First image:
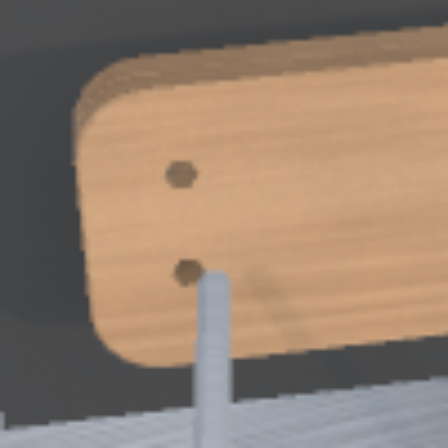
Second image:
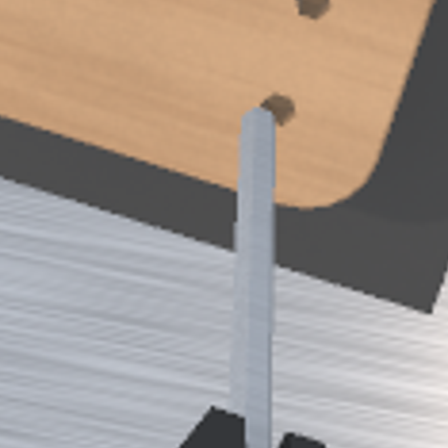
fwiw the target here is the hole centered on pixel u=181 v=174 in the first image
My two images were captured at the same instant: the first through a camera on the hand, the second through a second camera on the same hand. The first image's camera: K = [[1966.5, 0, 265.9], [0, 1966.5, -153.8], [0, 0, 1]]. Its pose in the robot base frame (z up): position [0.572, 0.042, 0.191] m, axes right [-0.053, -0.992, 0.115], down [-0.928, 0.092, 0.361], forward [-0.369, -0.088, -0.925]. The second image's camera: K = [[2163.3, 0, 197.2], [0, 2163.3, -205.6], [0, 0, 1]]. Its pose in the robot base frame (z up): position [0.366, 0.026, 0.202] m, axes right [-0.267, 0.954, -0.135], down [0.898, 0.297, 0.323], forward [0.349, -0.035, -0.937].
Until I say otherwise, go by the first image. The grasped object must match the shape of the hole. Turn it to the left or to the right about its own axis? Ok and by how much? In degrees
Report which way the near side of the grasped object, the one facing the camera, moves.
Hard to tell from this view: somewhere between 22° left and 8° right. A closer look or another angle would help.

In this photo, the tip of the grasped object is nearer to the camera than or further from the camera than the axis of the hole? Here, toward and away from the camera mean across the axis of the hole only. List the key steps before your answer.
The first image: tip at [214, 281], hole at [181, 174]
The second image: tip at [258, 121], hole at [278, 109]
Let g be the gap along the axis, d the offset away from the first image's camera, and s the offset to the right in the first image
s ≈ 1.7 mm
In the first image it looks 10.8 mm out along the axis: 0.51 g + 0.86 d - 0.01 s = 10.8
In the second image it looks 1.5 mm out along the axis: 0.47 g - 0.88 d - 0.02 s = 1.5
Solving: g = 12.7 mm, d = 5.0 mm
Answer: Further

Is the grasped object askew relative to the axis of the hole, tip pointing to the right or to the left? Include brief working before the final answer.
Tip at [214, 281]
20 mm back along its center line: [212, 409]
If it were straight, that would be at [234, 407]
The difference has a component of 22.1 px to the left
At about 11.16 px/mm, that's 22.1 / 11.16 = 2.0 mm
Its tail end leans asin(2.0 / 20) = 6° that way, so its tip points to the right
Answer: Right

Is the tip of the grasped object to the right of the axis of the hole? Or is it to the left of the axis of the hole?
Right
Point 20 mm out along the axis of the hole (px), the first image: [197, 283]
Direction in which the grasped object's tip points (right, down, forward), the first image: [-0.02, -0.37, 0.93]
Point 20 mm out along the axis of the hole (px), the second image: [255, 212]
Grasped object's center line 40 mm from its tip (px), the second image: [250, 387]
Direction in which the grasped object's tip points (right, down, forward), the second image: [0.04, -0.35, 0.94]
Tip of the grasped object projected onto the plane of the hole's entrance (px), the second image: [272, 60]
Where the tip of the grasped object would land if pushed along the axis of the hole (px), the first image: [203, 213]

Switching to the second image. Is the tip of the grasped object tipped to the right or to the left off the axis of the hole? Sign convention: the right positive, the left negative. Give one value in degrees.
-6

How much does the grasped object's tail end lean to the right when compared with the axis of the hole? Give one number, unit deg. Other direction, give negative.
+6

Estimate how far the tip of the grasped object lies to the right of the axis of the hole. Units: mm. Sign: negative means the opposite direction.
-1.6

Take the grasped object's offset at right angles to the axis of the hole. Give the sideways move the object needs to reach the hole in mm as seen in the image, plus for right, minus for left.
+1.6 mm
